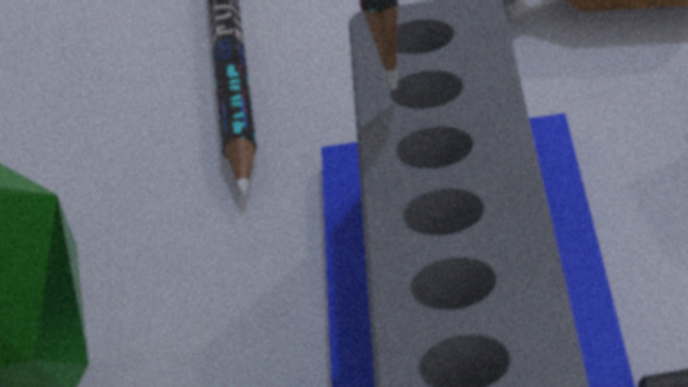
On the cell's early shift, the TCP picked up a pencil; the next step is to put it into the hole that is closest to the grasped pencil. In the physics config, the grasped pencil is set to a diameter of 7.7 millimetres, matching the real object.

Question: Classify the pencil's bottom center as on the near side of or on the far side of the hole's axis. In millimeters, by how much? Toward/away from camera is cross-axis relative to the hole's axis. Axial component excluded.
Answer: near side, 2.7 mm
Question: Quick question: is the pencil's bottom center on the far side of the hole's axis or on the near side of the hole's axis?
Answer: near side
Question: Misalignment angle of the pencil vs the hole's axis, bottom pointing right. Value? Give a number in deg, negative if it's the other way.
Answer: 0
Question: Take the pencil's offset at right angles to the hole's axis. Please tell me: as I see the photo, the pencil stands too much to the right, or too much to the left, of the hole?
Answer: Too much to the left
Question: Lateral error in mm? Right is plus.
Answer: -5.8 mm
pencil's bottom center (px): (393, 88)
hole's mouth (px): (426, 89)
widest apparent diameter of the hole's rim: 74 px
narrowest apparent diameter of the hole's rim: 38 px
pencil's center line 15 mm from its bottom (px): (380, 13)
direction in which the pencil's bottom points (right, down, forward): [0.07, 0.74, 0.67]
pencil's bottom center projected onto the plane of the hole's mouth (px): (396, 101)
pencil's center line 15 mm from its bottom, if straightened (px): (380, 13)
